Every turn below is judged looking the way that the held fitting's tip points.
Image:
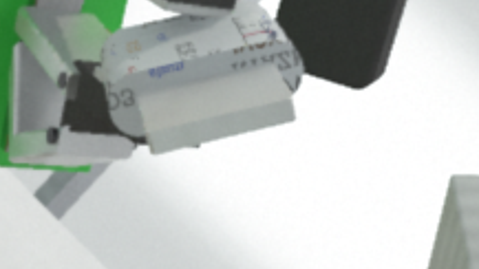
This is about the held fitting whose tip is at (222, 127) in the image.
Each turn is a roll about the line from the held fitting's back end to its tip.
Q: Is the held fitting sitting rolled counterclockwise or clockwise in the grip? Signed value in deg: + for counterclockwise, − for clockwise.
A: -25
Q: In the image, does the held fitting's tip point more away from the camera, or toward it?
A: Toward
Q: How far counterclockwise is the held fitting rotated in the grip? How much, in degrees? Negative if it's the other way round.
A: -25
